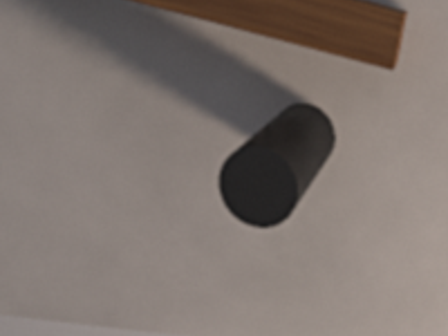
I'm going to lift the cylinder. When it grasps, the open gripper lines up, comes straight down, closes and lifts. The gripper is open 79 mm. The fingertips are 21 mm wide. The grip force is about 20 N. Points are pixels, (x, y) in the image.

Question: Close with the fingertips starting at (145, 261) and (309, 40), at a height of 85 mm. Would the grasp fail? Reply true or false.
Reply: true
